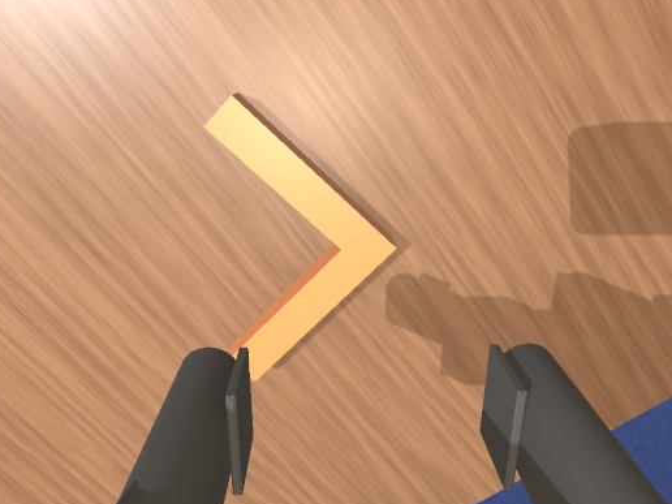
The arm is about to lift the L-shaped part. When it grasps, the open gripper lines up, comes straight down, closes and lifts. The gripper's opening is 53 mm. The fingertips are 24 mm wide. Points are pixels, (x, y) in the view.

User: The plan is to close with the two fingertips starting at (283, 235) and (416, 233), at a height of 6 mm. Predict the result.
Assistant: It's held firmly, and lifts cleanly.
